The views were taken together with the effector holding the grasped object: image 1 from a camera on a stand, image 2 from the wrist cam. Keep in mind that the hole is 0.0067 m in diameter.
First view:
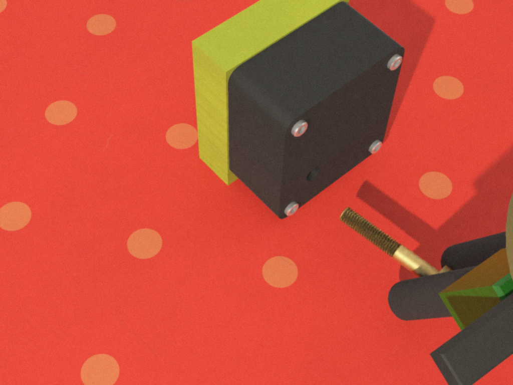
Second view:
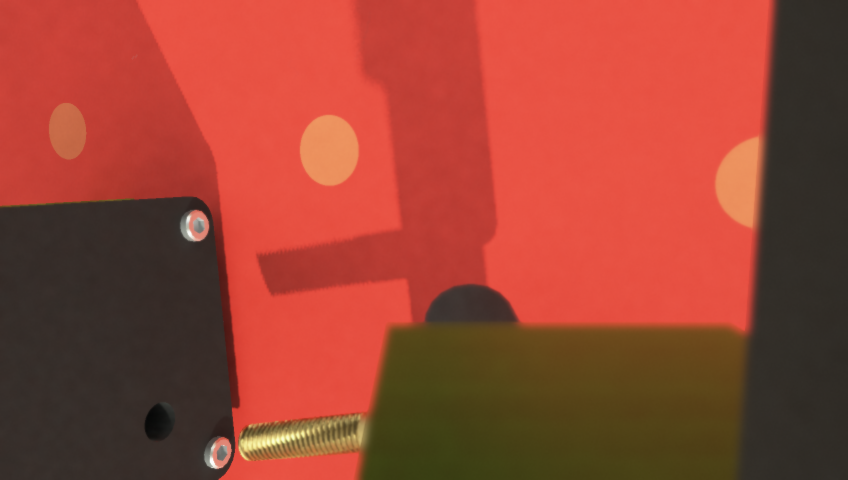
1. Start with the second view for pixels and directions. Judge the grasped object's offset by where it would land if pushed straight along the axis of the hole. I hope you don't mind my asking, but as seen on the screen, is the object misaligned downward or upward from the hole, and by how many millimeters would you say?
Downward, 1.4 mm

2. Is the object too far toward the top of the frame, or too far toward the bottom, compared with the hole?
Too far toward the bottom

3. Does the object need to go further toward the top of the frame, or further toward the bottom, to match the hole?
Further toward the top

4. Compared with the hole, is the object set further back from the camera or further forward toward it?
Further back

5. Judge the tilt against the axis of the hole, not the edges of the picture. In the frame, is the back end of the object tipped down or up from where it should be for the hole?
up

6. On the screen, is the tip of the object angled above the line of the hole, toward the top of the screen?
No
